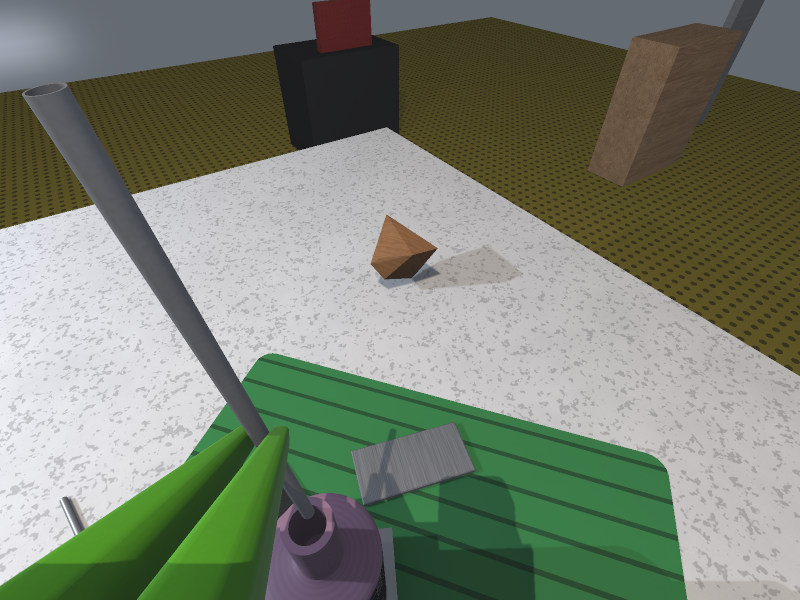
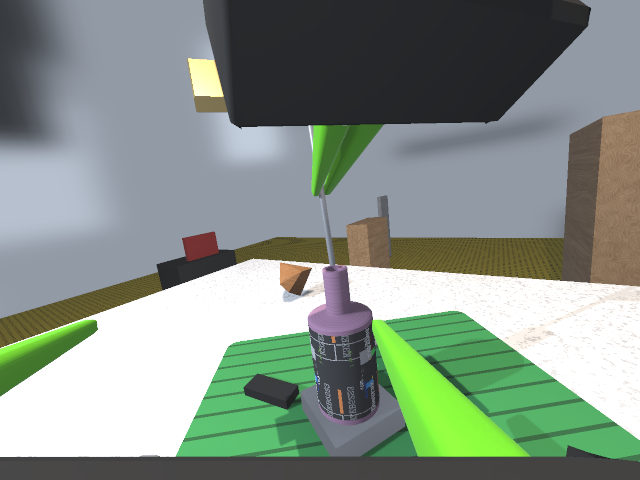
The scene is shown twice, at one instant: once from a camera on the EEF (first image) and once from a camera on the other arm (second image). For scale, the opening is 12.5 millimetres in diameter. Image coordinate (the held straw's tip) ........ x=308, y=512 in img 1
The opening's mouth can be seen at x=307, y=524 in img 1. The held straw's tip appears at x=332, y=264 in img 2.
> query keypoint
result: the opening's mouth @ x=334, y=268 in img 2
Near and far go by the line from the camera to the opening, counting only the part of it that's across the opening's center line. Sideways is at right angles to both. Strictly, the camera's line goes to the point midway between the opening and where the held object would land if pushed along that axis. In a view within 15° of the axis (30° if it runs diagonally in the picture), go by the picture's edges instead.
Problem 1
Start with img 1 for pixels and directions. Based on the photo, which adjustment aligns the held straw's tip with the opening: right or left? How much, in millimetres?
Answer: Left, 1.7 mm
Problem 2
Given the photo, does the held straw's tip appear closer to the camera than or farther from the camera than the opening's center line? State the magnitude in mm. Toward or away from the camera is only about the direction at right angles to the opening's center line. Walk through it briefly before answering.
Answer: Img 1: tip at x=308, y=512, opening at x=307, y=524
Img 2: tip at x=332, y=264, opening at x=334, y=268
Let g be the gap along the axis, d the offset away from img 1's camera, and s the offset to the right in img 1
s ≈ 1.7 mm
In img 1 it looks 3.2 mm out along the axis: 0.35 g + 0.94 d - 0.01 s = 3.2
In img 2 it looks 2.9 mm out along the axis: 0.96 g + 0.16 d + 0.24 s = 2.9
Solving: g = 2.2 mm, d = 2.6 mm
Answer: Farther, 2.6 mm
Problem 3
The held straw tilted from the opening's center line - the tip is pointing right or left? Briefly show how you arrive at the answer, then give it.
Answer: Tip at x=308, y=512
50 mm back along its center line: x=264, y=442
If it were straight, that would be at x=276, y=439
The difference has a component of 12.3 px left
At about 4.44 px/mm, that's 12.3 / 4.44 = 2.8 mm
Its rear end leans asin(2.8 / 50) = 3° that way, so its tip points right
Answer: Right
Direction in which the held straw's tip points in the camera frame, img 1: [0.05, 0.70, 0.71]
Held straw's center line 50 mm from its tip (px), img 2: x=321, y=194
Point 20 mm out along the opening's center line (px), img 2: x=331, y=240
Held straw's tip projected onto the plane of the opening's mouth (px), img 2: x=332, y=267
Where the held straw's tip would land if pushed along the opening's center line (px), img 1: x=309, y=514
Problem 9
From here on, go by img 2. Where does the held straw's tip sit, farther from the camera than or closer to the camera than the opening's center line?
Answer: Farther
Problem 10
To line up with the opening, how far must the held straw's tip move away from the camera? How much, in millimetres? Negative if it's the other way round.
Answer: -2.9
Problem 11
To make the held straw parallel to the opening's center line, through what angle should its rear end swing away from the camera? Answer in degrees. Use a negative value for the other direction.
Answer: +2
